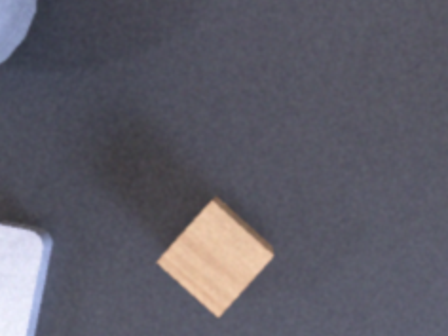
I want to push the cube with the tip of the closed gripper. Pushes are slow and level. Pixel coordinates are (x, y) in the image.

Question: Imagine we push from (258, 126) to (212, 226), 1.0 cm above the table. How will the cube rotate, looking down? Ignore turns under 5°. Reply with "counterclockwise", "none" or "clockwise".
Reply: counterclockwise
